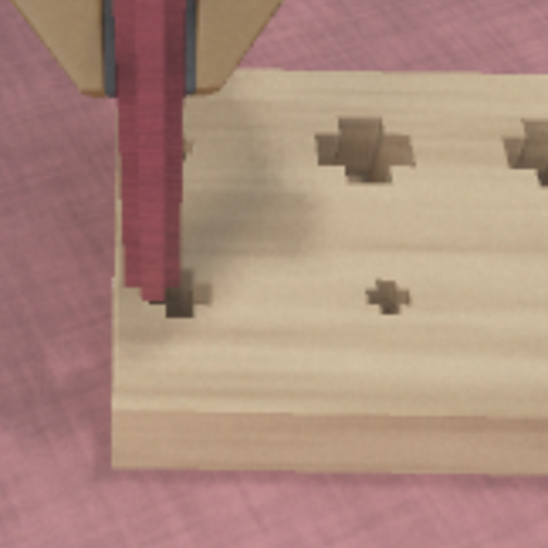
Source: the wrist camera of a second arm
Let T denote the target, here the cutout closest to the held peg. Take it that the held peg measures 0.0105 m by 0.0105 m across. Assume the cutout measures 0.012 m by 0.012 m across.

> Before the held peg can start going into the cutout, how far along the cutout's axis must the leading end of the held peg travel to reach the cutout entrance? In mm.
4.1 mm
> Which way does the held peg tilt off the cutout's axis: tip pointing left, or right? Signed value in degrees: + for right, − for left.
2
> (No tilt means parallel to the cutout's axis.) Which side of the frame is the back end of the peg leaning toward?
Left
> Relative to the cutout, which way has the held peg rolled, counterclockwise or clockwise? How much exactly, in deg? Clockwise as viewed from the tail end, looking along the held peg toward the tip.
0°
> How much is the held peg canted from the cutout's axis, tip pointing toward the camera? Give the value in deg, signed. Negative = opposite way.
-1
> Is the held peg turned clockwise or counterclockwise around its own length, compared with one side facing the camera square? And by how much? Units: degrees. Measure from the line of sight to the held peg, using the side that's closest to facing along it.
0°
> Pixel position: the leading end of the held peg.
(152, 280)
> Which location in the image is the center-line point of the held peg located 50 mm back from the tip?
(150, 82)
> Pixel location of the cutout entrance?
(180, 293)
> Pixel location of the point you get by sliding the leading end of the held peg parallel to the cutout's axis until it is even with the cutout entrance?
(151, 294)
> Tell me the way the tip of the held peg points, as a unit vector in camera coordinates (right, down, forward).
[0.03, 0.64, 0.77]
